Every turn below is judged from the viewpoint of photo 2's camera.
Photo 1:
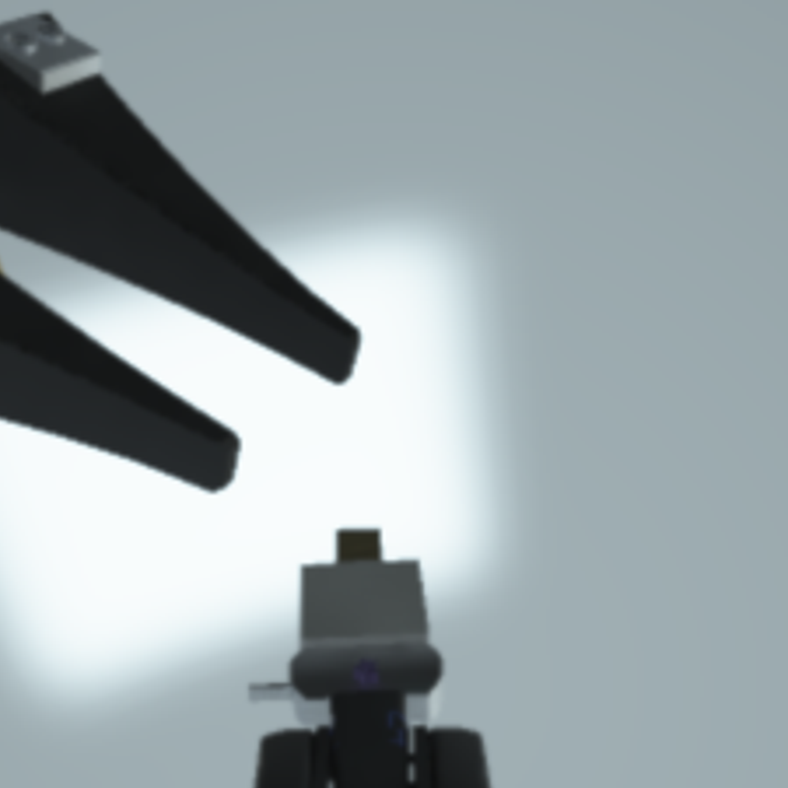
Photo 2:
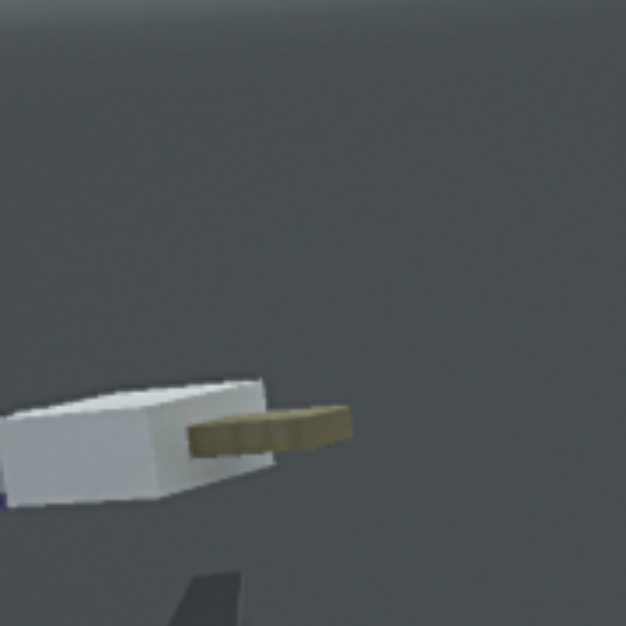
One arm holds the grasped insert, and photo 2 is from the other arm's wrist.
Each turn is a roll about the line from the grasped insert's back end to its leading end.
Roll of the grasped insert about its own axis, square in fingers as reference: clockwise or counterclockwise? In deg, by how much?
Clockwise, 1 degree
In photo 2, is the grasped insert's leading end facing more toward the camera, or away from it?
Toward
